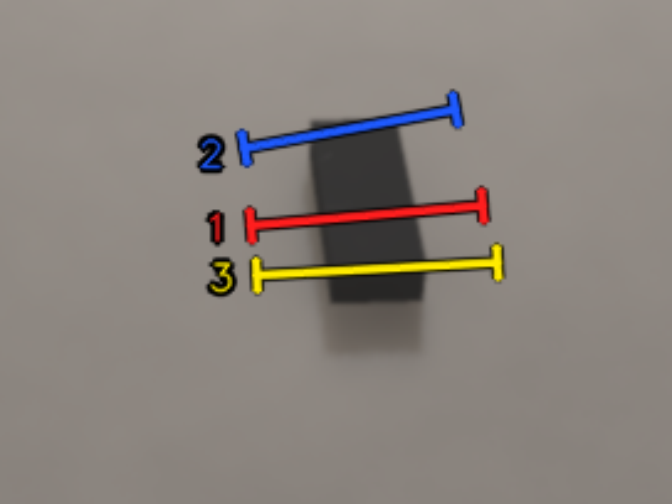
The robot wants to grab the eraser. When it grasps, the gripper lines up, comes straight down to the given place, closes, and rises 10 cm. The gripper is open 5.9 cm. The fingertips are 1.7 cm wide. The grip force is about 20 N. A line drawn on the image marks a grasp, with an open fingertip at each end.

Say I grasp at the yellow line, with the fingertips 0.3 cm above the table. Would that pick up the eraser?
Yes.
